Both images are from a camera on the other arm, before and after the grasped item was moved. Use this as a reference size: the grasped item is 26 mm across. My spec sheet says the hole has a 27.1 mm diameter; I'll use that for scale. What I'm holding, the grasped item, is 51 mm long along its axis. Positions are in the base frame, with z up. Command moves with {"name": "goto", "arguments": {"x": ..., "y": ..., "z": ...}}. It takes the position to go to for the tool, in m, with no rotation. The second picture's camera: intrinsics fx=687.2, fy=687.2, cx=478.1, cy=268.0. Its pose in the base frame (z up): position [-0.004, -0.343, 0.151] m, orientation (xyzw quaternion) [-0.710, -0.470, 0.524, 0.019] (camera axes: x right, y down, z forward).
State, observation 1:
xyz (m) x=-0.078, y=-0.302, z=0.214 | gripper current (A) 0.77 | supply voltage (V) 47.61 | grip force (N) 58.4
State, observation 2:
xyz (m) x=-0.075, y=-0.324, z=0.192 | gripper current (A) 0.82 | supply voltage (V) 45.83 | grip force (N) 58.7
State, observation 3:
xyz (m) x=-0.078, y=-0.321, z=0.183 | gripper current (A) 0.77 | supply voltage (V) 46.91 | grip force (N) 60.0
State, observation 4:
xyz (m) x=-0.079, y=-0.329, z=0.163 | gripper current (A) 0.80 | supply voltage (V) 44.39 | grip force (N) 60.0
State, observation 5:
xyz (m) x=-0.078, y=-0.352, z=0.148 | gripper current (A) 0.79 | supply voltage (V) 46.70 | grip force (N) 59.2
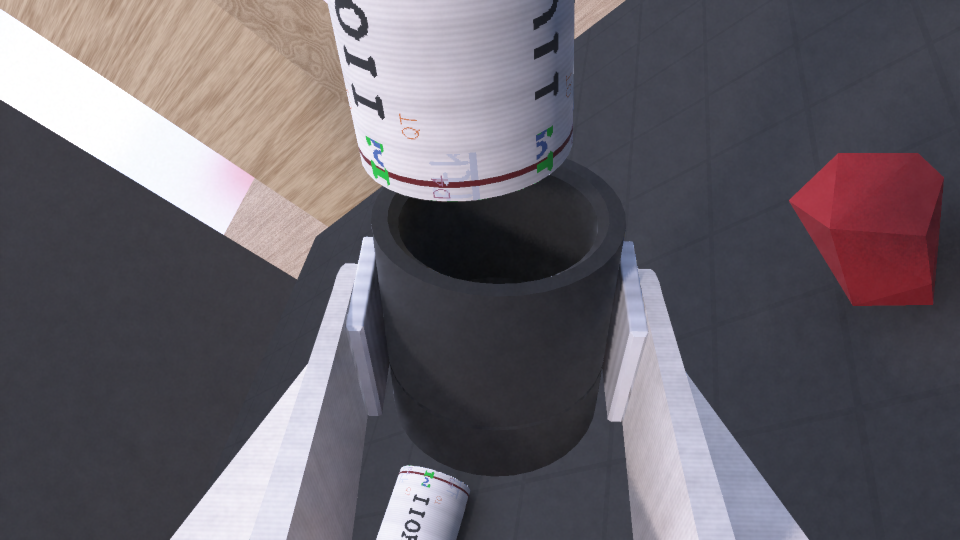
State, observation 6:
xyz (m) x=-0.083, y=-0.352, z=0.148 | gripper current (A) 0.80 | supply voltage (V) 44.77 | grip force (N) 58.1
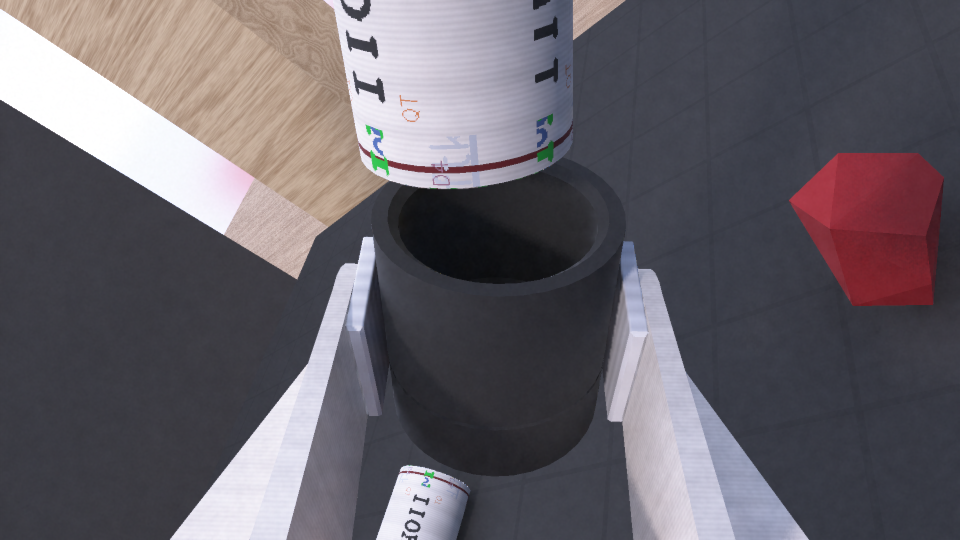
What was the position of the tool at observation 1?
x=-0.078, y=-0.302, z=0.214
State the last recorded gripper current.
0.80 A
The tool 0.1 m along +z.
{"name": "goto", "arguments": {"x": -0.083, "y": -0.352, "z": 0.248}}
